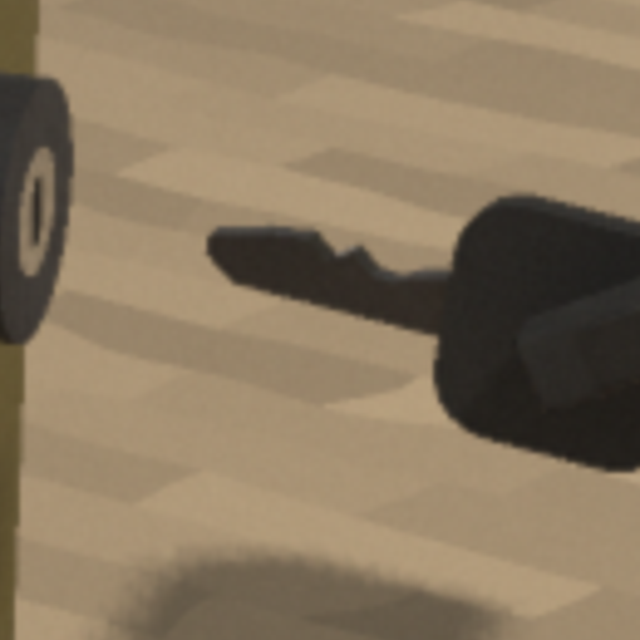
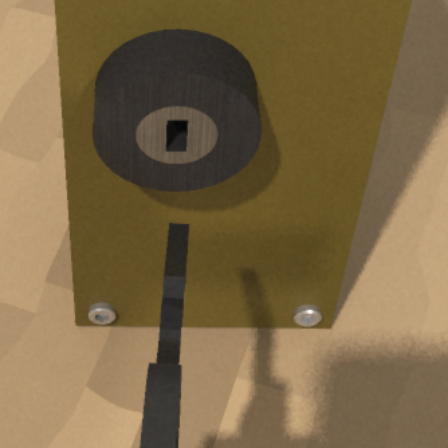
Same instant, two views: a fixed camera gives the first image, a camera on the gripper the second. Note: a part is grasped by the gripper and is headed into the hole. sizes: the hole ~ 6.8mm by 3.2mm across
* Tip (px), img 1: (211, 240)
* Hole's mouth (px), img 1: (36, 211)
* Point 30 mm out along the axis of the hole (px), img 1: (349, 249)
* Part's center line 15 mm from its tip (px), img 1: (364, 279)
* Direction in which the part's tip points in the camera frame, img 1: [-0.89, -0.24, 0.38]
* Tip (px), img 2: (179, 227)
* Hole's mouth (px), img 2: (176, 135)
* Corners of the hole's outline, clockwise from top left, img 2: (166, 119), (188, 119), (186, 151), (165, 151)
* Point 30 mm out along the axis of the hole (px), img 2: (180, 304)
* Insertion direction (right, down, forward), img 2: [0.00, -0.67, 0.74]
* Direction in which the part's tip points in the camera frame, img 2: [0.09, -0.74, 0.66]
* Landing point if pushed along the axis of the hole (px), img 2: (177, 139)
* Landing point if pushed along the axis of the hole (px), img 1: (36, 218)
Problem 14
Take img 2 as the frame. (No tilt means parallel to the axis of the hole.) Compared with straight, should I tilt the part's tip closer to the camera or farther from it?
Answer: Farther from the camera.
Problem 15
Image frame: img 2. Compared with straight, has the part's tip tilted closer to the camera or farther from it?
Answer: Closer to the camera.
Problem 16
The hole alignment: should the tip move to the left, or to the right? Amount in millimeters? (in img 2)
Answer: 0.0 mm
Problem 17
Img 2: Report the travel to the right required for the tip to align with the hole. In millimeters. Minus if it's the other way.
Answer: 0.0
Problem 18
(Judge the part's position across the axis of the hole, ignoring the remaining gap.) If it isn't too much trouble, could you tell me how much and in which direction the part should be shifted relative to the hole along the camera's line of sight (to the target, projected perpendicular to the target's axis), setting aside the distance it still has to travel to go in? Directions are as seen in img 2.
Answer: 0.7 mm toward the camera
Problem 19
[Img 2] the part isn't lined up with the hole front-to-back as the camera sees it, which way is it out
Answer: back, away from the camera
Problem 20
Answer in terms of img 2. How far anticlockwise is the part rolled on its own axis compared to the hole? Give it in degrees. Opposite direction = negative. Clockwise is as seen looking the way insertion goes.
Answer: 1
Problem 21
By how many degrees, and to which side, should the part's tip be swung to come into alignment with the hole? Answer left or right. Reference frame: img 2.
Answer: 5 degrees, left
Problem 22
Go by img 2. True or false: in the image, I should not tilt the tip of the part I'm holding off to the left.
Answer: False
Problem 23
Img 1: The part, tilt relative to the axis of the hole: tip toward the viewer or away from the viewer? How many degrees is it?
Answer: 3° away
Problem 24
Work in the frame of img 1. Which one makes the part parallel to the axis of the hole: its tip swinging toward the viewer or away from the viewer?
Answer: Toward
